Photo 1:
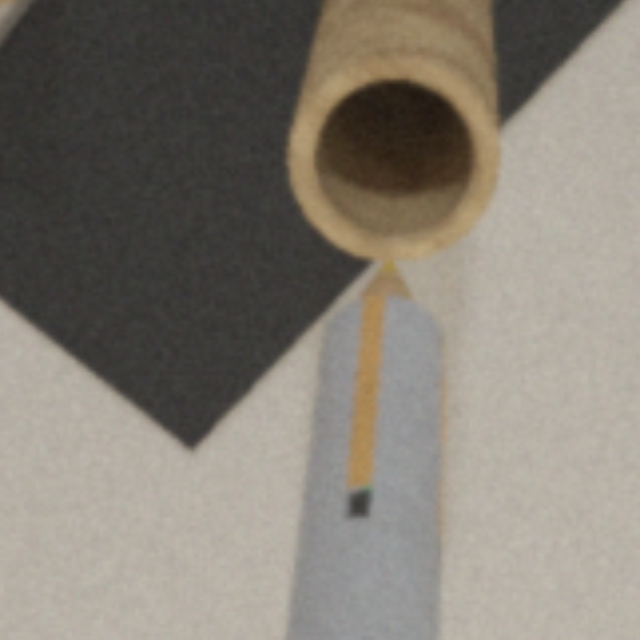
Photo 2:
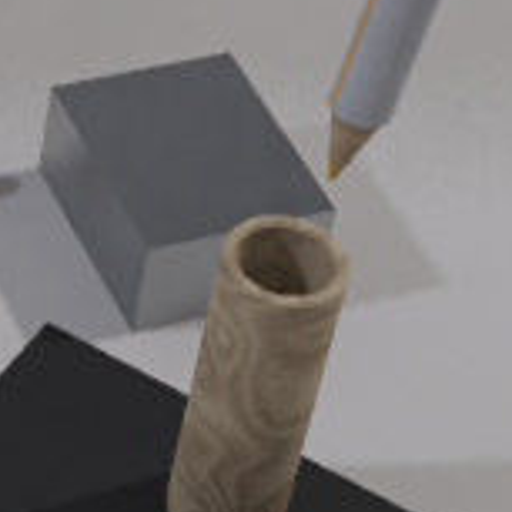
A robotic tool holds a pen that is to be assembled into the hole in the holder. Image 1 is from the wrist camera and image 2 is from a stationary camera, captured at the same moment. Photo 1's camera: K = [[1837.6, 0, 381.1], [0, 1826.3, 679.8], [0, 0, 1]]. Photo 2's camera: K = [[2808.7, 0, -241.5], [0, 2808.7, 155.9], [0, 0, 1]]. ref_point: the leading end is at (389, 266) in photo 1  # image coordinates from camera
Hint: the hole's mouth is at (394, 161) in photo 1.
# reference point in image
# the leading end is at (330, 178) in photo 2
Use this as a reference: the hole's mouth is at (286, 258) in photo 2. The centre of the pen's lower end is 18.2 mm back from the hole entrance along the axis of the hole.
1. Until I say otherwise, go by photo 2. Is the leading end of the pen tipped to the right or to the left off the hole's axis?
left
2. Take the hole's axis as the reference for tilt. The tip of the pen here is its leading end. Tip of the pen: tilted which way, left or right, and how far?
6° to the left
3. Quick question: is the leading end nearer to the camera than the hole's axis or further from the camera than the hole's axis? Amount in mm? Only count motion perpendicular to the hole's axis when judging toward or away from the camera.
further, 1.8 mm
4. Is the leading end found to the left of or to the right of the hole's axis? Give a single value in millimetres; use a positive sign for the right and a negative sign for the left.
3.8
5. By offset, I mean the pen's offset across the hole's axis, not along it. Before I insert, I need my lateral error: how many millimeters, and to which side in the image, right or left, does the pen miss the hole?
3.8 mm, right
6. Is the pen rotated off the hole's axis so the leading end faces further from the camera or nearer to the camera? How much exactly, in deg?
nearer, 3°
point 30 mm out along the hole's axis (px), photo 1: (384, 268)
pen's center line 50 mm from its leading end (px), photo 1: (367, 579)
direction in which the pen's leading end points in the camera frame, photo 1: [0.04, -0.64, 0.77]
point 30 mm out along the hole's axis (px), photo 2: (319, 127)
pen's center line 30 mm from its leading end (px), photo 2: (386, 39)
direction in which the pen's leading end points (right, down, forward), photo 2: [-0.15, 0.72, 0.67]
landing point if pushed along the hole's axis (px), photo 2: (310, 257)
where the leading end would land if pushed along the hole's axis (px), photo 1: (394, 202)
